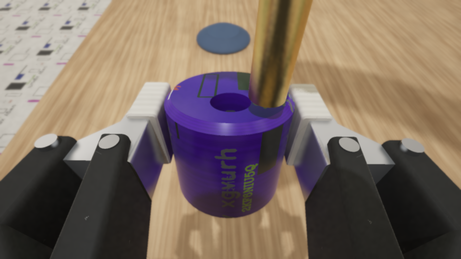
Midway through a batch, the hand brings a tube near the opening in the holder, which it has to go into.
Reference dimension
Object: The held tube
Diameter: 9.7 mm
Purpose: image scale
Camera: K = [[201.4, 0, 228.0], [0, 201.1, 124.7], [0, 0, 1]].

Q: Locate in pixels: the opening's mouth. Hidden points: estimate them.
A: (230, 101)

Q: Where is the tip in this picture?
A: (266, 96)

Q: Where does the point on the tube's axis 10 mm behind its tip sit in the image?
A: (273, 59)

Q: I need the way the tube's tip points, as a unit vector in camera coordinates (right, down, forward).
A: [-0.03, 0.73, 0.68]

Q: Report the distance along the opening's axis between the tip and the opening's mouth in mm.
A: 4.9 mm

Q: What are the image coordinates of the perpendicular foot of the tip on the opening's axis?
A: (230, 86)

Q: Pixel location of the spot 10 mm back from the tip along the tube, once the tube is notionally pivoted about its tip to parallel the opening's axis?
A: (271, 57)

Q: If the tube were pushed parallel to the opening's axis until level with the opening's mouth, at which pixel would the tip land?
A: (264, 112)

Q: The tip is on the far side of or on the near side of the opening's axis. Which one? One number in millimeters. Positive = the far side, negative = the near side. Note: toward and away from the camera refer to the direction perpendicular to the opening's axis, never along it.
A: -5.3

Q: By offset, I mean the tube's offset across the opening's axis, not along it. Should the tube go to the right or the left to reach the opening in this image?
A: The left

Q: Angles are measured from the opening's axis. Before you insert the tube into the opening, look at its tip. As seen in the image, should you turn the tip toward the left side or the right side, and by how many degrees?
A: The right side, 2 degrees

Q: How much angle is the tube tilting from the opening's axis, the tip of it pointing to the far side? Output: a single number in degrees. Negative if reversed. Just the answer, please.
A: 9

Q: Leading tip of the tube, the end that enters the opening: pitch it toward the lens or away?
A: Toward the lens

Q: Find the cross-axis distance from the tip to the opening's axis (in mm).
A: 11.2
